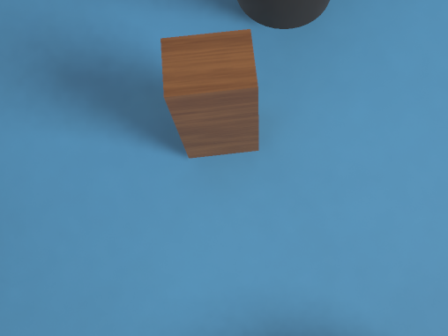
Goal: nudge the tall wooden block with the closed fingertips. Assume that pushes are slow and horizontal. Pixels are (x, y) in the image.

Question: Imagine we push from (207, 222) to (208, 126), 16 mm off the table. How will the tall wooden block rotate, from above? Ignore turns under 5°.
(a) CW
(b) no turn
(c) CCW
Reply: a
